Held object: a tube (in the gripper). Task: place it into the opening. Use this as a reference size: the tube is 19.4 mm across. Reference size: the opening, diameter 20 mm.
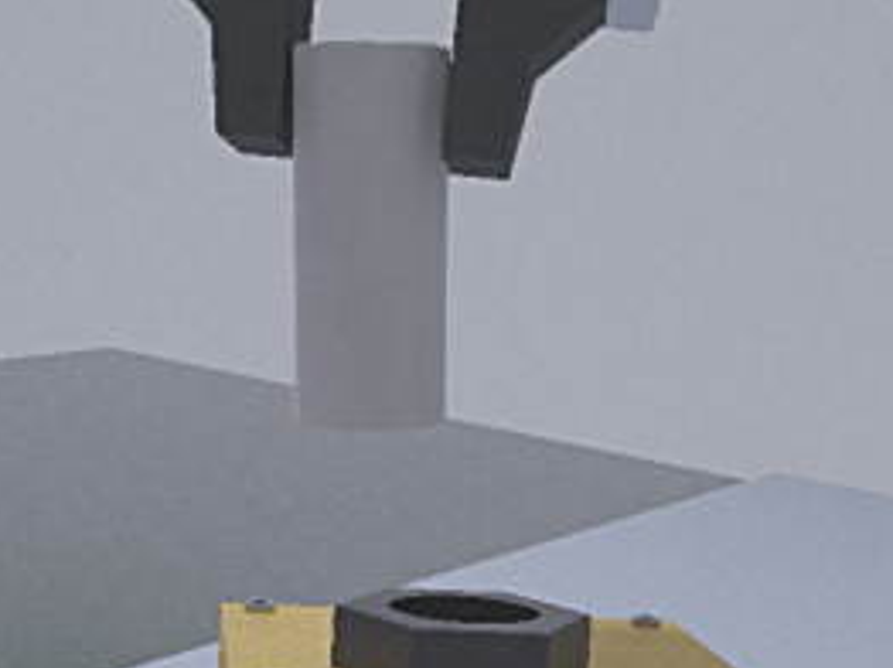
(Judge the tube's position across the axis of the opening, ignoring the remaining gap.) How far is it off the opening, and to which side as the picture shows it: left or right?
13.7 mm to the left

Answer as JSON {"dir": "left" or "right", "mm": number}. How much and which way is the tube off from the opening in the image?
{"dir": "left", "mm": 13.7}

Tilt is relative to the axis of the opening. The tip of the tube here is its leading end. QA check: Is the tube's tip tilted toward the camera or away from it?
The tip is tilted 5.2° away from the camera.

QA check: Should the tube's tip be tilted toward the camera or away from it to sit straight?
The tip should be tilted 5.2° toward the camera.

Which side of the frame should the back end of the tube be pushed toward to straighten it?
Right

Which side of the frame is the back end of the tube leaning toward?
Left

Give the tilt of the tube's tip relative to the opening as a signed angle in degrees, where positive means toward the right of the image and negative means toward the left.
+3.2°
